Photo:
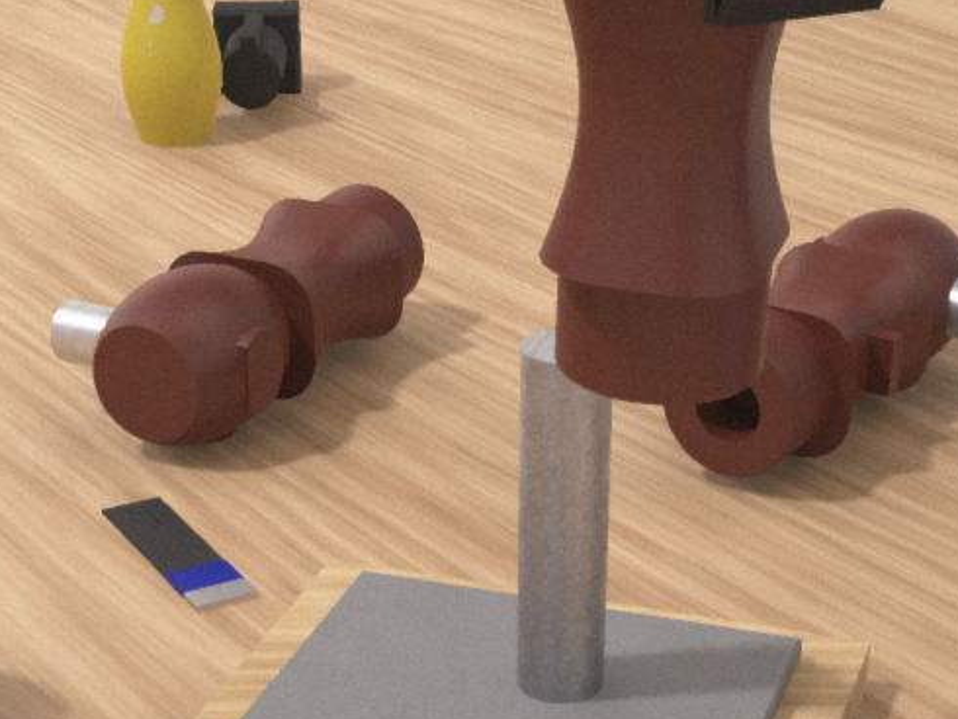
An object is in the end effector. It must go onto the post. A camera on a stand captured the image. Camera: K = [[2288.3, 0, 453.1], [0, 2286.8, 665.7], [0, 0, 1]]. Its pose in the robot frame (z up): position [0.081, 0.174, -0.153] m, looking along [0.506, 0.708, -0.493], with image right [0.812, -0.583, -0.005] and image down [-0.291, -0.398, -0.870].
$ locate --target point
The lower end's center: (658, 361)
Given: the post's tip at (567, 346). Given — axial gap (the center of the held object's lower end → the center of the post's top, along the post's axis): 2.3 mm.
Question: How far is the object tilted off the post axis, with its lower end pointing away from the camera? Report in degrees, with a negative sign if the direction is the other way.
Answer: 2
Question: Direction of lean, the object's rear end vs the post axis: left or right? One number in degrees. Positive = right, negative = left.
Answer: 1
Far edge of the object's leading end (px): (657, 319)
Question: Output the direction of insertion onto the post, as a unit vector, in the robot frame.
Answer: [0.00, 0.00, -1.00]
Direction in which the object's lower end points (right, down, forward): [-0.01, 0.85, 0.53]
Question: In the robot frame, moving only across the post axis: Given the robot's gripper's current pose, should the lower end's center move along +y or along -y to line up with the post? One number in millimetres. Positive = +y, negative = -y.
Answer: 13.1
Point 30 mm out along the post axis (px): (573, 51)
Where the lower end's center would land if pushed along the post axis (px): (657, 383)
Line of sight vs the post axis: 68°
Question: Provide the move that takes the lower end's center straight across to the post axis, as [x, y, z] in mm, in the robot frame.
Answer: [-1.0, 13.1, 0.0]
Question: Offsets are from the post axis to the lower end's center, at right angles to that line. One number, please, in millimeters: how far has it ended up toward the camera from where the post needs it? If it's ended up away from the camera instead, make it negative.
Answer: +9.4 mm
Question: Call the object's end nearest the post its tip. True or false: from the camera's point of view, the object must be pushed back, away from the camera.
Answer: True
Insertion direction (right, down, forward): [0.00, 0.87, 0.49]
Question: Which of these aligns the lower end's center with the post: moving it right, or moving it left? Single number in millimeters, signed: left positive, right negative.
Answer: 9.1
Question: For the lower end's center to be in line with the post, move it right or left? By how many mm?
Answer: 9.1 mm left
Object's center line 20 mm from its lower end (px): (671, 164)
